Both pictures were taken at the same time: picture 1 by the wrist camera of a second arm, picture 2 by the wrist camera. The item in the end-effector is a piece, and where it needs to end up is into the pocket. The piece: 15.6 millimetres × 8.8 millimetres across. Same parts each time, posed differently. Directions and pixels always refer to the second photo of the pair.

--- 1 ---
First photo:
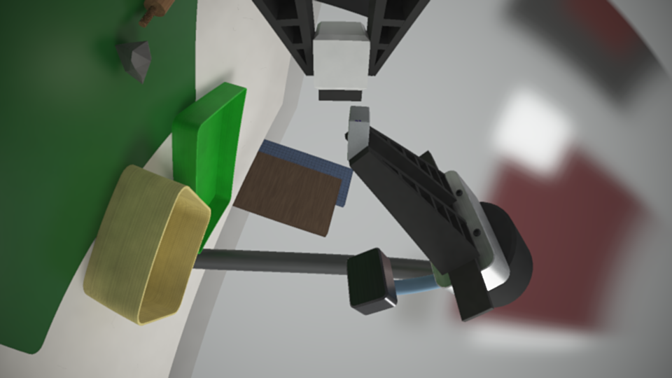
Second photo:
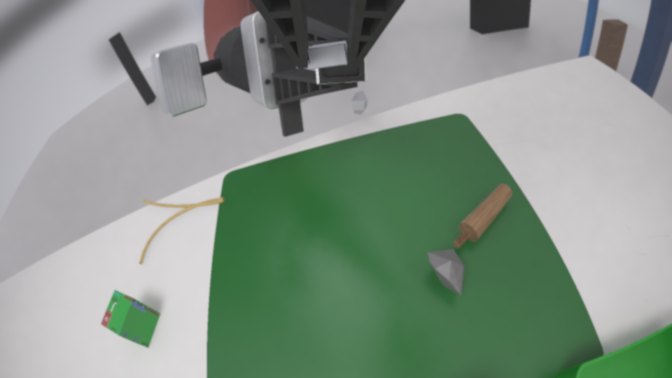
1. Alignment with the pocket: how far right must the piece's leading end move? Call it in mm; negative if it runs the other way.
5
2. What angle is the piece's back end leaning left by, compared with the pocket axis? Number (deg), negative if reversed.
5
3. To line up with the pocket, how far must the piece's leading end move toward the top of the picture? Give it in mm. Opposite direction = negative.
-8
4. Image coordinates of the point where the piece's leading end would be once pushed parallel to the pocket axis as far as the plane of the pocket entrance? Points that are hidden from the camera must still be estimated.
(330, 50)
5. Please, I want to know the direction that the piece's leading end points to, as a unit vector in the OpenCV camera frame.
[0.06, -0.53, 0.84]

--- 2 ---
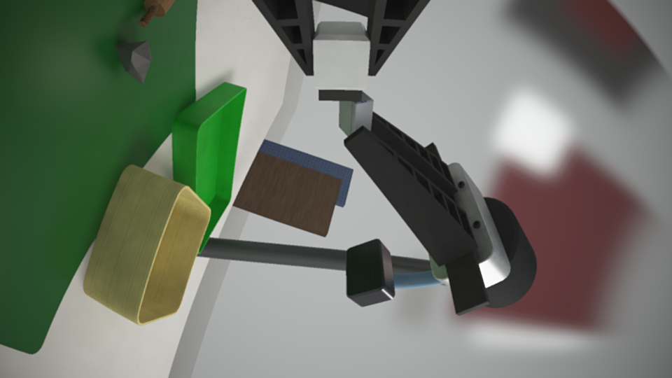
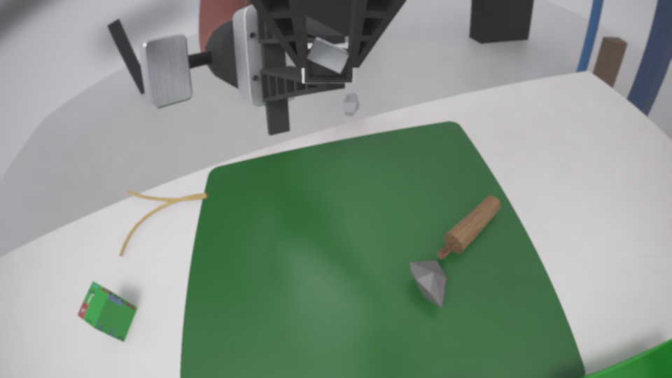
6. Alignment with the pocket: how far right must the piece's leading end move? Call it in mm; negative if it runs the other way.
0
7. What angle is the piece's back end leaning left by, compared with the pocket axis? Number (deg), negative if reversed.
0
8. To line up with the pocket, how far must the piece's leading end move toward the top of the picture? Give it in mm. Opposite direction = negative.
-7
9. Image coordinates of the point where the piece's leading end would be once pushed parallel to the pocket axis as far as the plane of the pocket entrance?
(327, 51)
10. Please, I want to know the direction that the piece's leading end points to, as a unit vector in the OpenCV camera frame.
[-0.03, -0.53, 0.85]

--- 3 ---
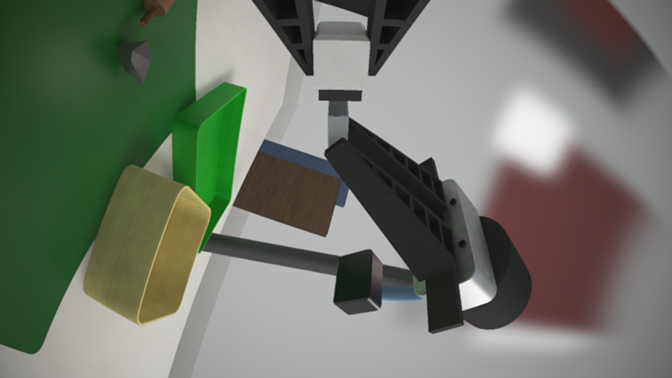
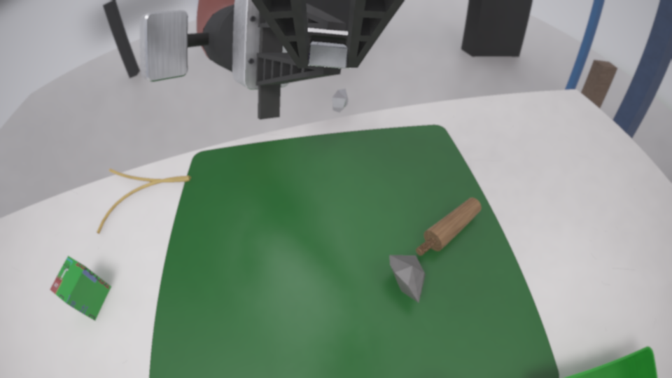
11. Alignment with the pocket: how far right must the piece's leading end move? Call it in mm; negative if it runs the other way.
0
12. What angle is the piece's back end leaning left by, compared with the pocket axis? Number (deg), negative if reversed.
0
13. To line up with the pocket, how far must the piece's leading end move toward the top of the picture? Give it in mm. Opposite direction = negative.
0
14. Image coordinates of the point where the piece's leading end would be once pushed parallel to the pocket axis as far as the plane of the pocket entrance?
(327, 50)
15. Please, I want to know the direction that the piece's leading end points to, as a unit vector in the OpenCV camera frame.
[-0.04, -0.53, 0.85]

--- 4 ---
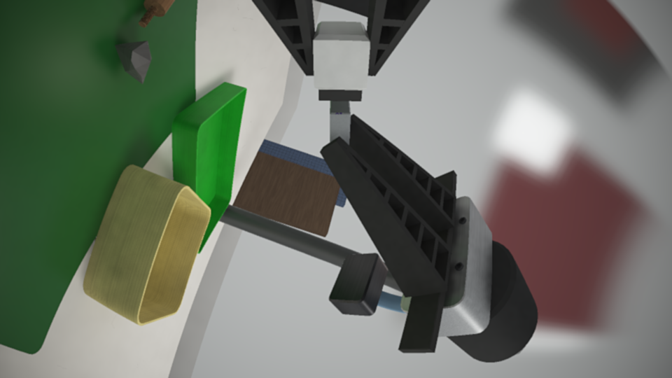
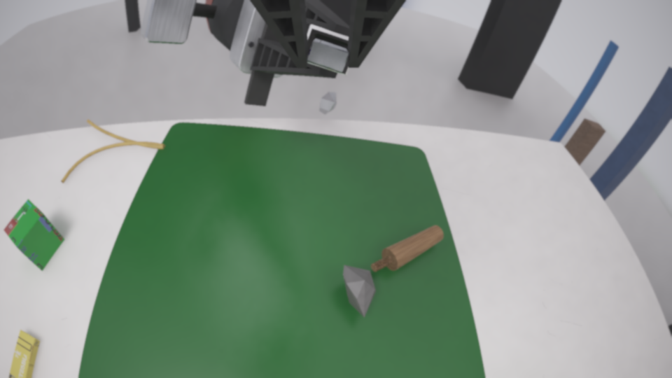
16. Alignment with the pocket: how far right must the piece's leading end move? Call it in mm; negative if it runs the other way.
0
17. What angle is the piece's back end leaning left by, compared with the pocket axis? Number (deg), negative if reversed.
0
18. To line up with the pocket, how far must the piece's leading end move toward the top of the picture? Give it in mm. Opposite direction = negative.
0
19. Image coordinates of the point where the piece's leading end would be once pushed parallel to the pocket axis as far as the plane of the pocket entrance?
(327, 50)
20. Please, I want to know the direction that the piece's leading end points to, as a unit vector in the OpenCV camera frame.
[-0.03, -0.53, 0.85]

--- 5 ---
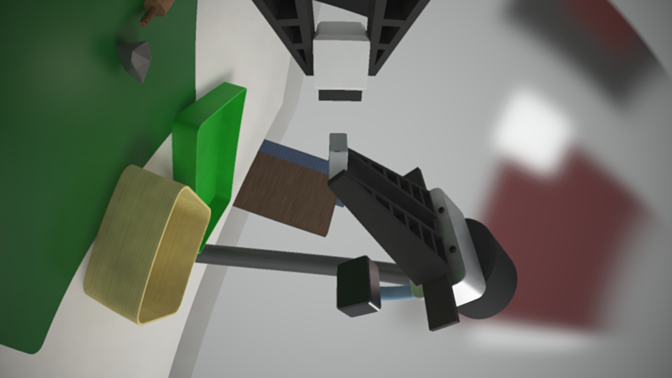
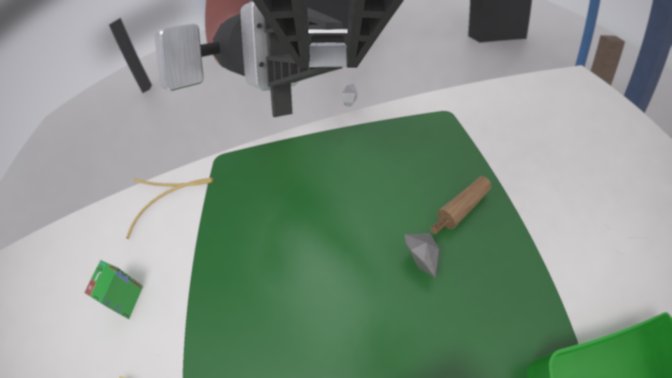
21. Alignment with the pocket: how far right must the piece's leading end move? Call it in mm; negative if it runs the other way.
0
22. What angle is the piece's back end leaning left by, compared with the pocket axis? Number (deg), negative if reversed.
0
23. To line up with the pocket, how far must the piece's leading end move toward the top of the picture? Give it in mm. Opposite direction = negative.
0
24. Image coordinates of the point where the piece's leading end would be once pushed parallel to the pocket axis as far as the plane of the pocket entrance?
(327, 47)
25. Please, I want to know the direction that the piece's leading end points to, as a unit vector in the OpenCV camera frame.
[-0.03, -0.53, 0.85]

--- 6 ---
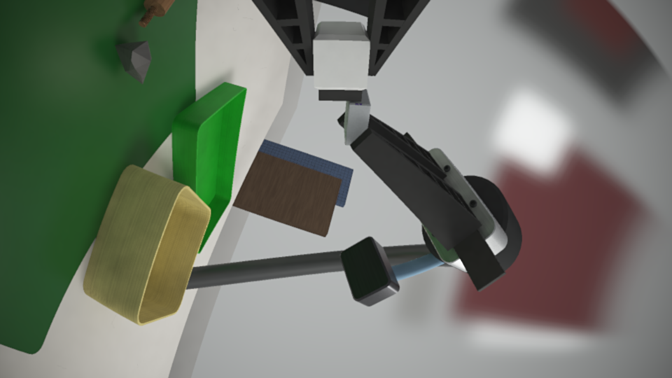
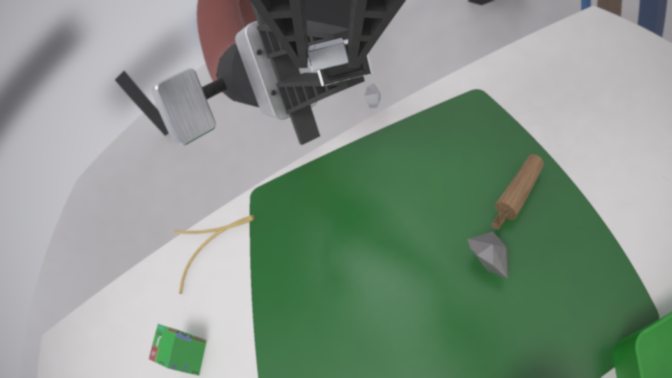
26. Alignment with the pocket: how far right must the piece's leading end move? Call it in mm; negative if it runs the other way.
7
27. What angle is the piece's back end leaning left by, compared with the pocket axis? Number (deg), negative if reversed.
0
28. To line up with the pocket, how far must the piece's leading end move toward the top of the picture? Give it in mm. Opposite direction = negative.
-6
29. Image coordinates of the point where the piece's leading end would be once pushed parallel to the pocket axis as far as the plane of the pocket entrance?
(327, 50)
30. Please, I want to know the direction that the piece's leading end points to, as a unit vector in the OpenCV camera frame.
[-0.03, -0.57, 0.82]
